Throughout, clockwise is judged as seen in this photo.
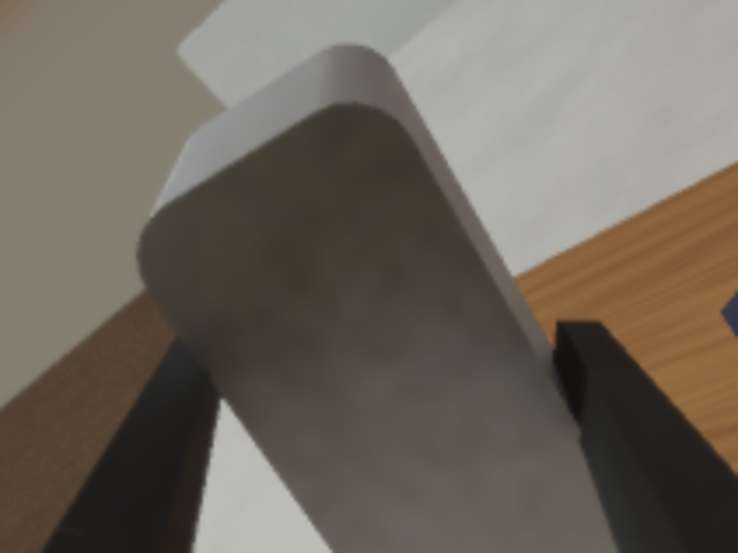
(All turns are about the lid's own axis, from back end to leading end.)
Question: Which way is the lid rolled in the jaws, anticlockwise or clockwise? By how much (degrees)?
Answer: Anticlockwise, 31 degrees
